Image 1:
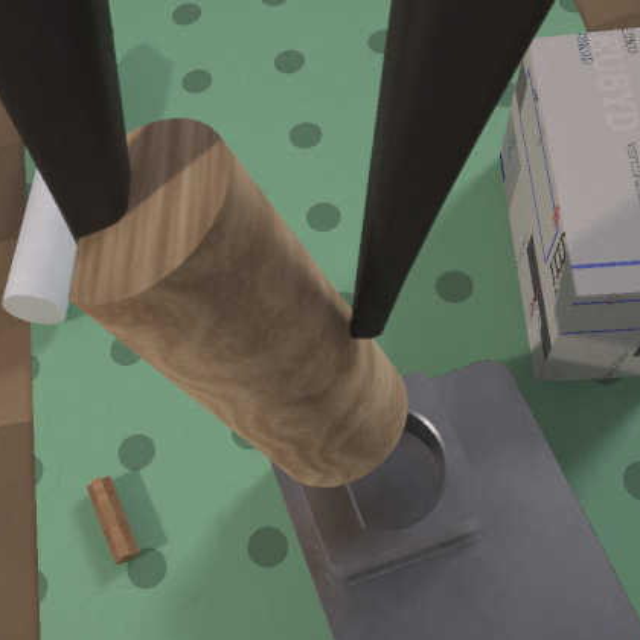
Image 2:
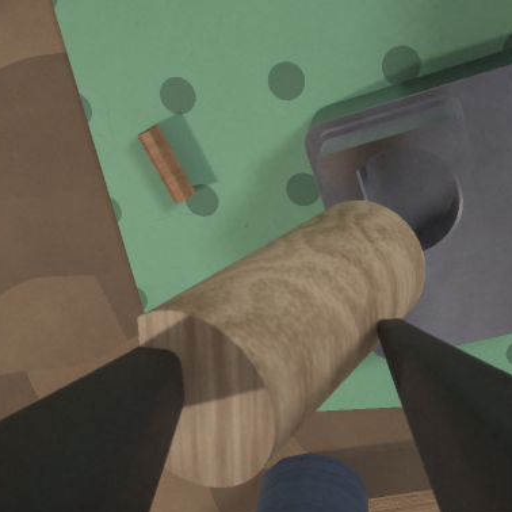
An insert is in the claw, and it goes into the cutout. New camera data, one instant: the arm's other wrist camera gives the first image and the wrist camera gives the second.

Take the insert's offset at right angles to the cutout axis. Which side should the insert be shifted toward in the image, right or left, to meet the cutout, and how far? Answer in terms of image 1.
Right, 12 mm
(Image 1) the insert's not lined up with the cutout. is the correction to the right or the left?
to the right
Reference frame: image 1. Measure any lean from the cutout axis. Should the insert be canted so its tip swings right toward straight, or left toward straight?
Left
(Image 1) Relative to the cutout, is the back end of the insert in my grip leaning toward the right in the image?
No
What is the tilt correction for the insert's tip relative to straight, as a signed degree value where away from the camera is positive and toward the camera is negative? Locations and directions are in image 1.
+5.8°
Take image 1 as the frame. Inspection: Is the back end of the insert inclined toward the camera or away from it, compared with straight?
The back end is inclined 5.8° away from the camera.
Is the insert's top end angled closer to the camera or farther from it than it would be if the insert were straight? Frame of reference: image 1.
It's angled farther from the camera.
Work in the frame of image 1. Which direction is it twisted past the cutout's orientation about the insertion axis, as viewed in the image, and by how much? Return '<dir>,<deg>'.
clockwise,18.2
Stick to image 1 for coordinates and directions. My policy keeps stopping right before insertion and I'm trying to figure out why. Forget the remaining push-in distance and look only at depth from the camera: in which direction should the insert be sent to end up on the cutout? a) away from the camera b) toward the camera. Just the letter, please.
a
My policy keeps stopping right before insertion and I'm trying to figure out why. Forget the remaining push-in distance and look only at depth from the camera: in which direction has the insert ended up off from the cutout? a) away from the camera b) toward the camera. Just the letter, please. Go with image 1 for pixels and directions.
b
